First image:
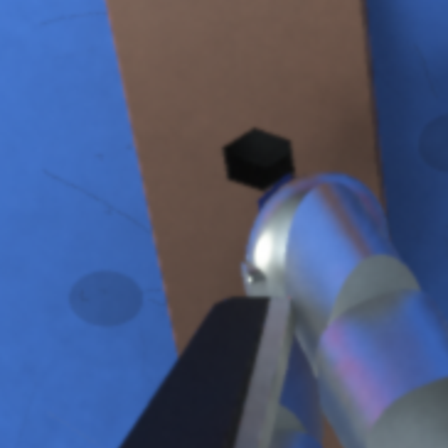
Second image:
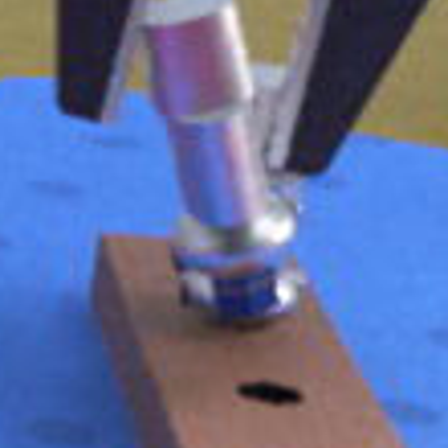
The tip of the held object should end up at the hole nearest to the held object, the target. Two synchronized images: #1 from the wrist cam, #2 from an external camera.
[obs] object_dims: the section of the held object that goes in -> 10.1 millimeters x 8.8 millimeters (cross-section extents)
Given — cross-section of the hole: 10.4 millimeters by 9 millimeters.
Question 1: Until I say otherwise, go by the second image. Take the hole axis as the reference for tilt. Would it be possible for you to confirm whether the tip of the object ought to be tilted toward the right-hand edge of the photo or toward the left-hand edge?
It ought to be tilted toward the left-hand edge.

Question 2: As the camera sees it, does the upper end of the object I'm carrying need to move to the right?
Yes

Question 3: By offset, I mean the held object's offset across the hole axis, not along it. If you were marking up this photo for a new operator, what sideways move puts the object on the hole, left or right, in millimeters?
Right, 5 mm

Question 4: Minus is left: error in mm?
-5 mm

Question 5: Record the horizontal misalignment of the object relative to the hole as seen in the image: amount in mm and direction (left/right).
5 mm left

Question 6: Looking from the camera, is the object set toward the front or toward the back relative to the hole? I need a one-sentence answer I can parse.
It is set toward the front.
